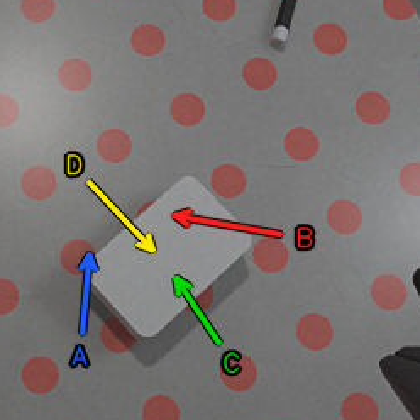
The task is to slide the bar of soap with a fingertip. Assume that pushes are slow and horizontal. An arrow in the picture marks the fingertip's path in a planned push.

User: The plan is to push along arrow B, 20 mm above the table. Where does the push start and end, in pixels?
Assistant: From (280, 234) to (175, 215)

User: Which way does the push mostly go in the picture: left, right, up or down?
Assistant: left

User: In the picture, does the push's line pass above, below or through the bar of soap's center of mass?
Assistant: Above it

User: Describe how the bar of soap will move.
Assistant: It slides, and turns counterclockwise by about 25° (seen from above).
